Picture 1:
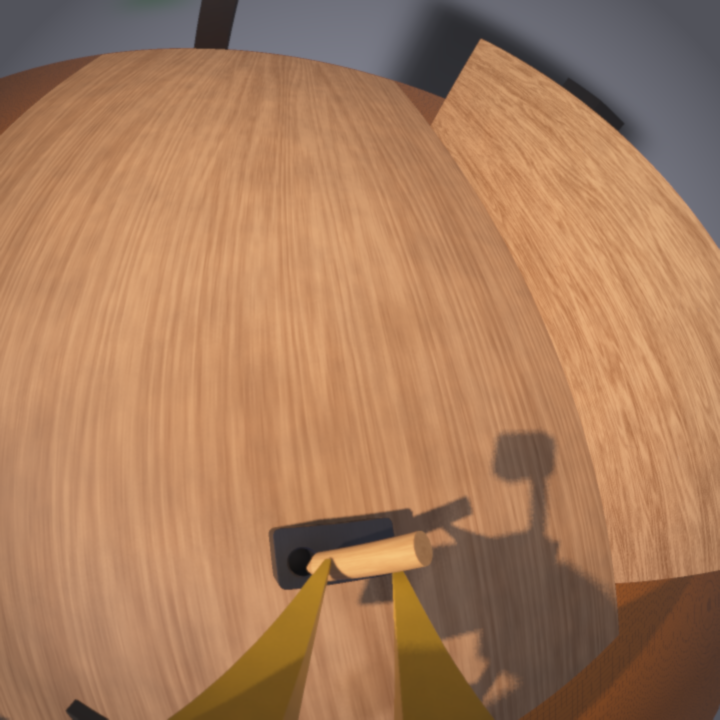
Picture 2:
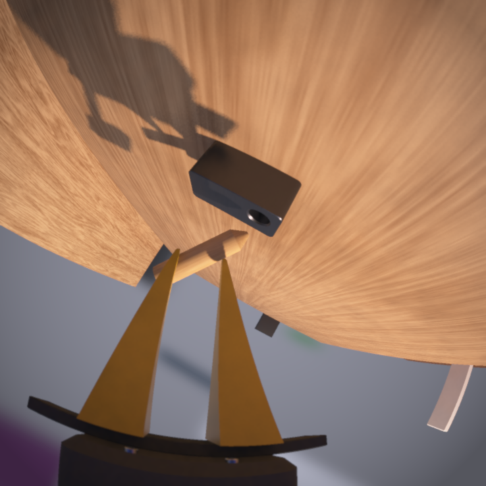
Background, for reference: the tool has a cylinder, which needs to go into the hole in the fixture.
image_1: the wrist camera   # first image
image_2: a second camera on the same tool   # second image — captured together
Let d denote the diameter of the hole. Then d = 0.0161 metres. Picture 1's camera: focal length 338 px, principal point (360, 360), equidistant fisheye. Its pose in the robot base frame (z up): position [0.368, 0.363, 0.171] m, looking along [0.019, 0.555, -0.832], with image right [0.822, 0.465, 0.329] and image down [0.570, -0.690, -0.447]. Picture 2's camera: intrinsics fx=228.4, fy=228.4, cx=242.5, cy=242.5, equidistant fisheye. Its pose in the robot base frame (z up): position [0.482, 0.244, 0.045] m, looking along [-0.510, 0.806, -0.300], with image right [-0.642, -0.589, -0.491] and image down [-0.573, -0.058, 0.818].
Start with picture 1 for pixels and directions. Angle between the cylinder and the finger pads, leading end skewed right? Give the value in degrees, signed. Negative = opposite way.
-51

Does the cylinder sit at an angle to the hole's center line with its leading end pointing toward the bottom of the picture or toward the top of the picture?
Down

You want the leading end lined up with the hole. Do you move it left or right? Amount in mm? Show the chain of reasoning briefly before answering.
Leading end at (309, 568), hole at (303, 562)
Gap along the axis ≈ 13.9 mm
Pushed straight in, it lands at (304, 565)
Its miss has a component of 1.2 px right
Scale that way ≈ 1.83 px/mm
Offset = 1.2 / 1.83 = 0.7 mm
=> Left, 0.7 mm

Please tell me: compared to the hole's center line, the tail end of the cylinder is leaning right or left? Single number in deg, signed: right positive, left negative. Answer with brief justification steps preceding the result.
Leading end at (309, 568)
50 mm back along its center line: (393, 555)
If it were straight, that would be at (336, 584)
The difference has a component of 65.0 px right
At about 2.43 px/mm, that's 65.0 / 2.43 = 26.7 mm
Its tail end leans asin(26.7 / 50) = 32° that way, so its leading end points left
=> +32

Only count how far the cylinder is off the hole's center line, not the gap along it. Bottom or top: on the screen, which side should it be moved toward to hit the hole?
top

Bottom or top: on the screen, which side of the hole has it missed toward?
bottom
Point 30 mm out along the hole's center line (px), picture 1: (315, 569)
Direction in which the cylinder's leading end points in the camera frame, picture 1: [-0.78, 0.46, 0.43]
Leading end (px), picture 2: (247, 233)
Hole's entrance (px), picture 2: (258, 218)
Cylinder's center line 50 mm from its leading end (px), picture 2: (177, 267)
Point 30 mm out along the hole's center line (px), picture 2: (235, 255)
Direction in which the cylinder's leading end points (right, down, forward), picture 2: [0.90, -0.44, 0.08]
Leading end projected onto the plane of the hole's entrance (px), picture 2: (258, 216)
